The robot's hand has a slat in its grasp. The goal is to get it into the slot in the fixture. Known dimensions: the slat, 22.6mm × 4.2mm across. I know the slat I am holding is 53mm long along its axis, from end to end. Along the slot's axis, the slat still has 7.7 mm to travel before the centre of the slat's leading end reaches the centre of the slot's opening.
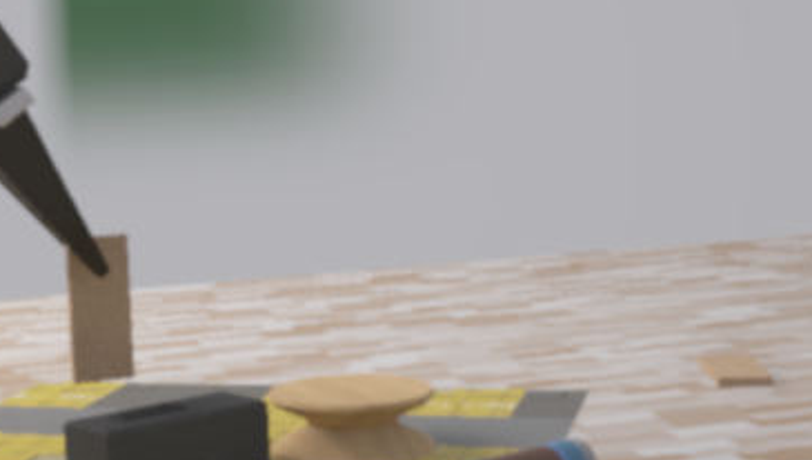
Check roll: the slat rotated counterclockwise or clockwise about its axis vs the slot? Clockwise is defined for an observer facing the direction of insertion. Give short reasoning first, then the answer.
Across its bottom, its midline runs from (73, 383) to (133, 377)
Matched to the slot, that would run from (77, 385) to (128, 375)
So it's rolled about 18° clockwise
Answer: clockwise
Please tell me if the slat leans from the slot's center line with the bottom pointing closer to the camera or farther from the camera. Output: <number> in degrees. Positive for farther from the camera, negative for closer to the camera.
0
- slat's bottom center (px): (103, 380)
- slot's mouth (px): (147, 408)
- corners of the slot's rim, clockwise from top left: (116, 413), (170, 402), (178, 404), (124, 415)
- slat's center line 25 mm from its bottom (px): (99, 312)
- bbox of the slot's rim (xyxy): [116, 402, 178, 415]
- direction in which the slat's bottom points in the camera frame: [0.05, 1.00, 0.04]
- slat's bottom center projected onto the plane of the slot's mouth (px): (104, 401)
